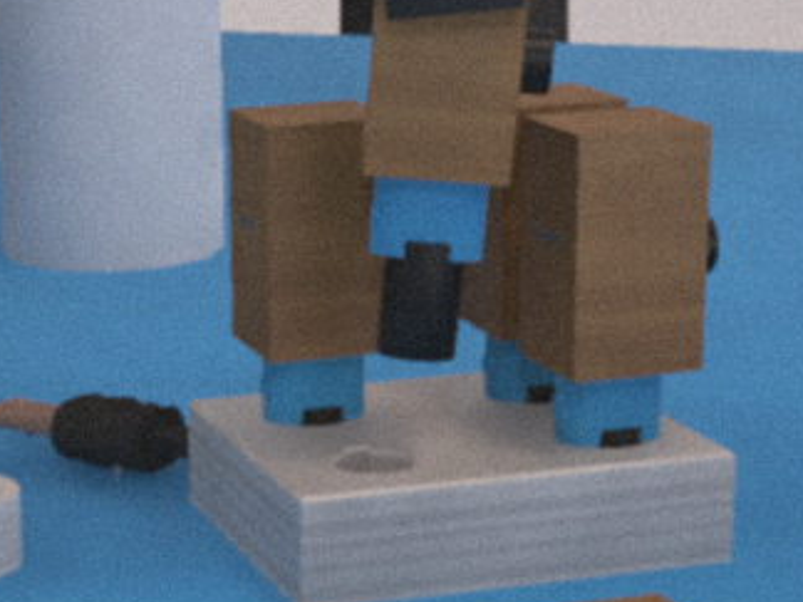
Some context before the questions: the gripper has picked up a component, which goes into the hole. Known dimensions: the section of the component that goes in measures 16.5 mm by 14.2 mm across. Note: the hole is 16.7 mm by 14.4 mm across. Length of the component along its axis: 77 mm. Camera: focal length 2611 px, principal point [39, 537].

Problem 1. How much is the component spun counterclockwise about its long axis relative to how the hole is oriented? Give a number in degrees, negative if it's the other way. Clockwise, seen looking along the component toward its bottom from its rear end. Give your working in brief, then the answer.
Across its bottom, its midline runs from [378, 352] to [452, 358]
Matched to the hole, that would run from [380, 354] to [450, 356]
So it's rolled about 19° clockwise
So: -19
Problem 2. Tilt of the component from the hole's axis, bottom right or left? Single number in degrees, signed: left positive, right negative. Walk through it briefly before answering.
Bottom at [415, 355]
50 mm back along its center line: [442, 74]
If it were straight, that would be at [416, 76]
The difference has a component of 26.5 px right
At about 5.79 px/mm, that's 26.5 / 5.79 = 4.6 mm
Its rear end leans asin(4.6 / 50) = 5° that way, so its bottom points left
So: 5
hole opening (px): [372, 461]
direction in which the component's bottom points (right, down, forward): [-0.06, 0.97, 0.24]
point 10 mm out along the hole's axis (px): [372, 408]
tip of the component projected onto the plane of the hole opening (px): [415, 463]
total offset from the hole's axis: 7.7 mm
